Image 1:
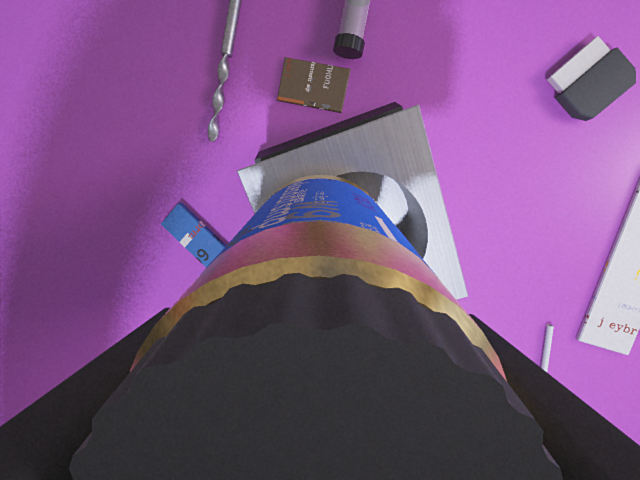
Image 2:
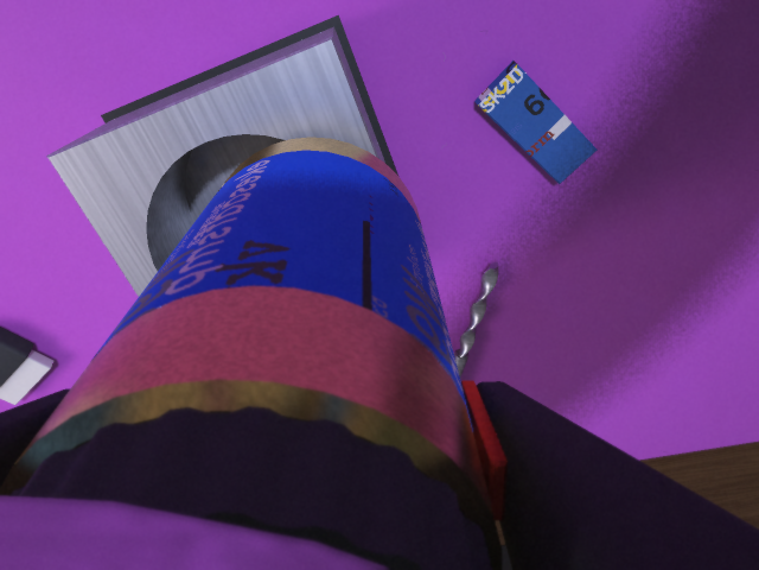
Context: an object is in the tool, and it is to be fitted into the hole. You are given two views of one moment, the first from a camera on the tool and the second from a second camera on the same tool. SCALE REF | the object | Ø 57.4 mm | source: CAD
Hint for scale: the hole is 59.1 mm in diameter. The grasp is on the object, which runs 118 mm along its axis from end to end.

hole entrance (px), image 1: (359,240)
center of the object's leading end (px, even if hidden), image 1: (320,240)
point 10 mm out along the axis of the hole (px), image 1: (360,247)
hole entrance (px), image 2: (257,242)
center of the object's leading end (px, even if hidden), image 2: (317,240)
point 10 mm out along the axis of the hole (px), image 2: (252,257)
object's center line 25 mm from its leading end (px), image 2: (310,280)
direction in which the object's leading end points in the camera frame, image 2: [-0.02, -0.45, 0.89]
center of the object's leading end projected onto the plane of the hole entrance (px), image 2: (317,239)
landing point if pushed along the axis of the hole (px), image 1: (320,240)
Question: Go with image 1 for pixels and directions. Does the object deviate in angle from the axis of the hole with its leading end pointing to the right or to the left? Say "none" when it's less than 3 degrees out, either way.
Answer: none
